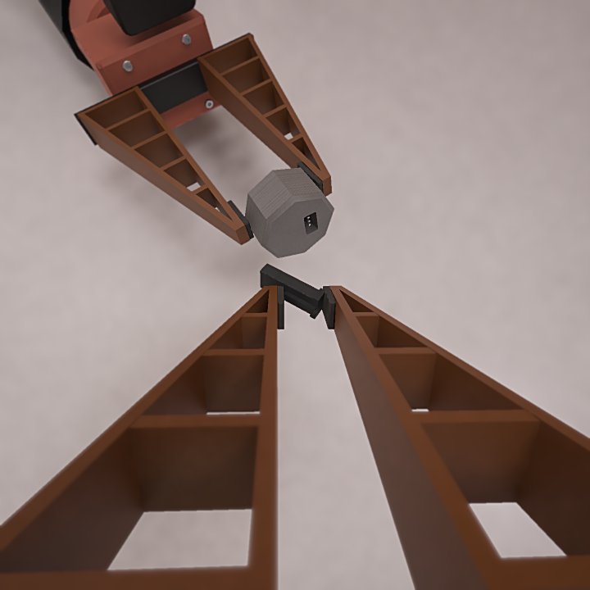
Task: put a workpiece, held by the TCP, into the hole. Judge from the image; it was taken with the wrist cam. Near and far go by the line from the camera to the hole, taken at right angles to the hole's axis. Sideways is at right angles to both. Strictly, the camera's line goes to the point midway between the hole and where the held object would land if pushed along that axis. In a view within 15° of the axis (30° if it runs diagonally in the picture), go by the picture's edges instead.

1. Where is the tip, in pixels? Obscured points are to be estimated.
(263, 275)
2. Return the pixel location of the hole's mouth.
(311, 223)
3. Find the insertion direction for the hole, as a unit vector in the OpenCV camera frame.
[-0.46, -0.72, 0.51]
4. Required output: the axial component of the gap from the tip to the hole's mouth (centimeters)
1.25 cm
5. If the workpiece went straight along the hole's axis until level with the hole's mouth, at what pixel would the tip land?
(248, 251)
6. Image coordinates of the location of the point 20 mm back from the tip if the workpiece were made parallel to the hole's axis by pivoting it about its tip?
(289, 318)
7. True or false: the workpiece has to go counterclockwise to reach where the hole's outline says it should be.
True.
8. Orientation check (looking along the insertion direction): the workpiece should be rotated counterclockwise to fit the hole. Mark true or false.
True
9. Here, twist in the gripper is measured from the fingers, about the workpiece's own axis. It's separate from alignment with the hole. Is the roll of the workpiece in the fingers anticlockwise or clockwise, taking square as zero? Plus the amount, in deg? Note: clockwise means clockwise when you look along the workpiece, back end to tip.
clockwise, 3°
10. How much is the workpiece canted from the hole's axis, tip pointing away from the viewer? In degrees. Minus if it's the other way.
-15
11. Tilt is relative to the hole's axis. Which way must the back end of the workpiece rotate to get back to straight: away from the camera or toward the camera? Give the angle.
Toward the camera, 15°
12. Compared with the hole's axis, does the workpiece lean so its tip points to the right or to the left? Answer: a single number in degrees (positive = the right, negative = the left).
-27
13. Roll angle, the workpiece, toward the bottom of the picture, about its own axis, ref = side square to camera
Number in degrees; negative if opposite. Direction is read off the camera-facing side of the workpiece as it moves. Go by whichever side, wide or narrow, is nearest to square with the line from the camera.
-35
